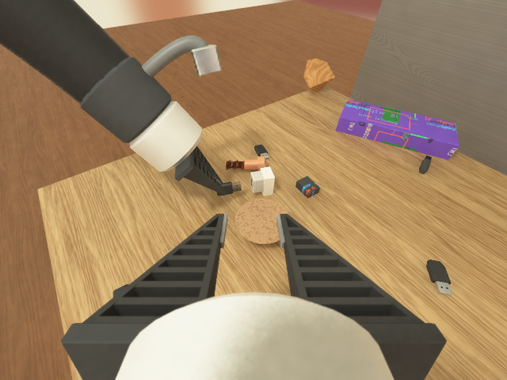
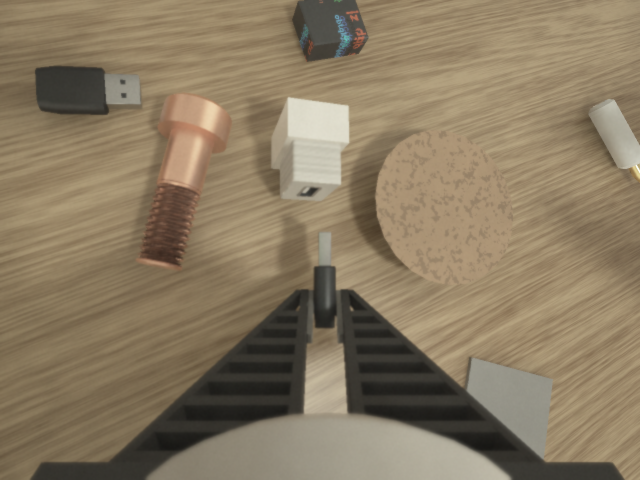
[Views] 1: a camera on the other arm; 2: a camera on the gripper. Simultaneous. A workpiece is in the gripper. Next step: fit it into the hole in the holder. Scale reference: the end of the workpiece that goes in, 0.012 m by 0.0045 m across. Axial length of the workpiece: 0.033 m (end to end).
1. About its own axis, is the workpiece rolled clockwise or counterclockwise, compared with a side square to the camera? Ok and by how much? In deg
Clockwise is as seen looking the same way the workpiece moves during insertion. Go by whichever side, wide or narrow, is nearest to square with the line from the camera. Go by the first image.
Unclear from this view: somewhere between 64° clockwise and 12° clockwise. I'd look again from closer, or from another side.
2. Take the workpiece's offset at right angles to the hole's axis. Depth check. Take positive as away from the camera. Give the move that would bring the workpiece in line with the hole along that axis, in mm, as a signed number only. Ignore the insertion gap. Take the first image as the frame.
+5.7
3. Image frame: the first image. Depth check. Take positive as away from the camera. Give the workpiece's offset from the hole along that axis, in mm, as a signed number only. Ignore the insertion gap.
-5.7
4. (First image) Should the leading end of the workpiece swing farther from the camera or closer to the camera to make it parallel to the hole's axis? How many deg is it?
Farther, 2°
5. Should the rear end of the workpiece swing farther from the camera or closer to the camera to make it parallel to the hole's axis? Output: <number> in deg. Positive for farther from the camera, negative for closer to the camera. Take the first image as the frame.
-2
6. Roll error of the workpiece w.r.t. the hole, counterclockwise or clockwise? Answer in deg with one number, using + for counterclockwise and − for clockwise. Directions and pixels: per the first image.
17
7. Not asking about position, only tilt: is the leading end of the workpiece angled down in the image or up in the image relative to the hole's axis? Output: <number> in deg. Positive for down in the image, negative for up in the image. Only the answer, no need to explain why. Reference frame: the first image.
-1
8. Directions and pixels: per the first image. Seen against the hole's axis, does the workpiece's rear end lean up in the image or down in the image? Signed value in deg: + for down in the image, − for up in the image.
1
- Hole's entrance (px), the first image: [251, 182]
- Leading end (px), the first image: [240, 185]
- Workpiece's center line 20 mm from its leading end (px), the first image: [226, 188]
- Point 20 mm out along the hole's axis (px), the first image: [237, 185]
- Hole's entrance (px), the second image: [308, 191]
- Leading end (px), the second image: [324, 234]
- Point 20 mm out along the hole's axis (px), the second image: [309, 244]
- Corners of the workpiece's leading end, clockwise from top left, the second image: [318, 231], [331, 231], [330, 236], [318, 236]
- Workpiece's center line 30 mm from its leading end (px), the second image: [324, 316]
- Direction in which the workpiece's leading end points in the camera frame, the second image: [0.00, -0.99, 0.11]
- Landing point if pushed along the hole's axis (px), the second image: [324, 190]
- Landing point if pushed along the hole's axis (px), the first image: [252, 183]
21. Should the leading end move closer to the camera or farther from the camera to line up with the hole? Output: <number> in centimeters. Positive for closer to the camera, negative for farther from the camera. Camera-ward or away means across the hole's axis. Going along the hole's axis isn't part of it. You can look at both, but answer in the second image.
-0.16
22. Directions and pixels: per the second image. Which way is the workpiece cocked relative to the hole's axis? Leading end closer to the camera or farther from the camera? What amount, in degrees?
Closer, 2°
